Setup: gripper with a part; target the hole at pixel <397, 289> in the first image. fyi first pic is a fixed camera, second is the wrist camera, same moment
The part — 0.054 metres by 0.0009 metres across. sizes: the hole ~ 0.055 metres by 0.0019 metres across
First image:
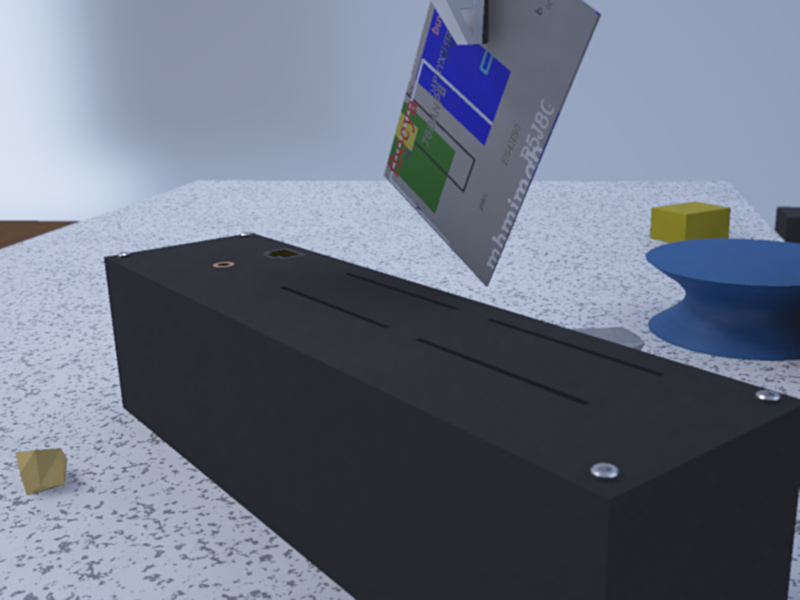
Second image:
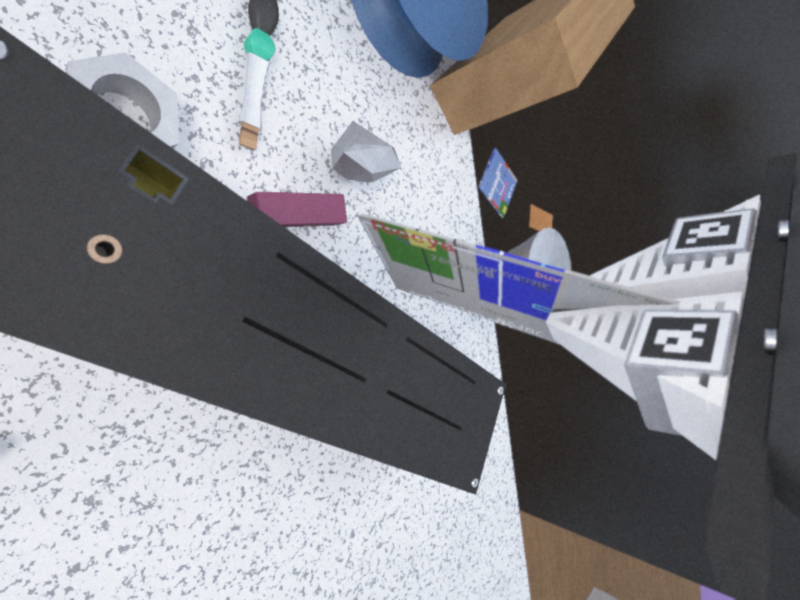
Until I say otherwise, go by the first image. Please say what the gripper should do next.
Swing the part's back end 15 deg left and 28 deg away from the camera, pivoting on its tip. Shift the part 11.2 mm left and 9.3 mm towards the camera. Then slide it straight in.

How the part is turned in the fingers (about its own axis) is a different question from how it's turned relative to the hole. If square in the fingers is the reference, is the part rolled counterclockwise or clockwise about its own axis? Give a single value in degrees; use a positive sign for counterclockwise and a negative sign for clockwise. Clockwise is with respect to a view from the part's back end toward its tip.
19

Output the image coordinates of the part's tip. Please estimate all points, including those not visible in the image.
[433, 228]

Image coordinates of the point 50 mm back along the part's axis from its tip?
[480, 87]

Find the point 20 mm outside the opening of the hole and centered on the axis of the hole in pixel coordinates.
[395, 224]

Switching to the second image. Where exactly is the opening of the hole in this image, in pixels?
[338, 293]

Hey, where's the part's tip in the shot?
[379, 256]

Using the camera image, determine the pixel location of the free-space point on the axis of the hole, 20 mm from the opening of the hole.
[371, 292]

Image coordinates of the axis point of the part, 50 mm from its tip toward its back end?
[518, 300]

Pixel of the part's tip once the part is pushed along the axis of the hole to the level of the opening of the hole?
[352, 260]

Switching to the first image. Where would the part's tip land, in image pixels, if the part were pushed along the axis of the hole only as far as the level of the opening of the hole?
[434, 281]

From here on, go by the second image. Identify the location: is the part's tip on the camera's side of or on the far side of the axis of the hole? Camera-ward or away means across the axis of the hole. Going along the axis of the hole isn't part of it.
Far side

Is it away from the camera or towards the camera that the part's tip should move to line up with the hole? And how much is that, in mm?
Towards, 7.9 mm
